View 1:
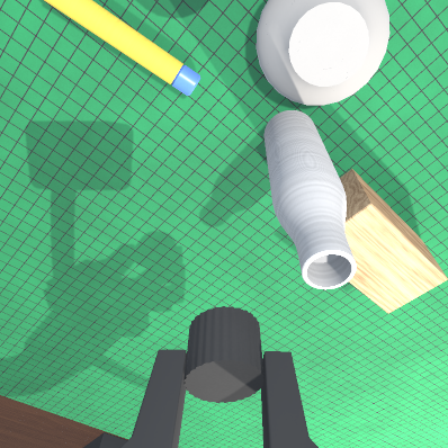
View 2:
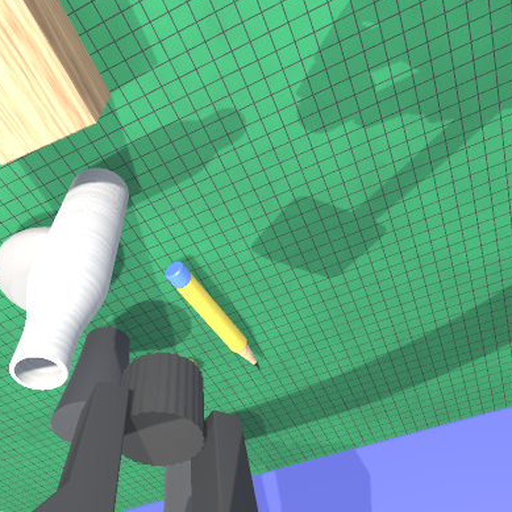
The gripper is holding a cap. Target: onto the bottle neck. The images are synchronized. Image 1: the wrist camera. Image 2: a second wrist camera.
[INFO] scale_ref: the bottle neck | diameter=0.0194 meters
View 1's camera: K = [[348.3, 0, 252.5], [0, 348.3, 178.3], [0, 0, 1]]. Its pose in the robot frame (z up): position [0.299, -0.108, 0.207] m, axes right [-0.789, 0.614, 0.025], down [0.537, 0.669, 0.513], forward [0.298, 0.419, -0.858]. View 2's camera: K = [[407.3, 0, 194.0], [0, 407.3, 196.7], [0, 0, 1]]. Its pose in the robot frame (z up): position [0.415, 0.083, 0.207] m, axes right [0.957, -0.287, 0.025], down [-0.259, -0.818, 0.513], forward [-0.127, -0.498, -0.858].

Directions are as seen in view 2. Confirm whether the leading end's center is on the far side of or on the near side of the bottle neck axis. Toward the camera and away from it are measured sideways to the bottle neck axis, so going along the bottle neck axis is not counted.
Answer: Near side

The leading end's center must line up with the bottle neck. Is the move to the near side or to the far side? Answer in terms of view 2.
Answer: Far side

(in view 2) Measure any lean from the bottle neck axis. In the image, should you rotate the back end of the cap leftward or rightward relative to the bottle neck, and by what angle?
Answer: Rightward, 2°

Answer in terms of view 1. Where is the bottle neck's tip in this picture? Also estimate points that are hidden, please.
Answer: (329, 271)

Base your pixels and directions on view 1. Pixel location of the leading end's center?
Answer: (224, 329)

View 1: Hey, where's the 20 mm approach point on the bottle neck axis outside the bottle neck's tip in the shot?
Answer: (343, 320)

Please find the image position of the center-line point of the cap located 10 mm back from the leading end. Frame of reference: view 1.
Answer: (224, 355)

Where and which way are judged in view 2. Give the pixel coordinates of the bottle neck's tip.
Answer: (38, 372)

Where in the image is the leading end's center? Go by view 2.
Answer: (163, 380)

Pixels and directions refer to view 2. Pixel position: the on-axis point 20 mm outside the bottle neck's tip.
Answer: (17, 433)

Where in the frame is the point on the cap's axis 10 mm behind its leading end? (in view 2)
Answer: (160, 409)

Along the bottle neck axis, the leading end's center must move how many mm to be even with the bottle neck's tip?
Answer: 7.6 mm

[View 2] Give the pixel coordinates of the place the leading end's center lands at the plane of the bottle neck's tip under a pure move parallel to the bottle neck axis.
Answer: (164, 359)

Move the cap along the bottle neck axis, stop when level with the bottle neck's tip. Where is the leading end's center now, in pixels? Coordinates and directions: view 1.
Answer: (225, 311)
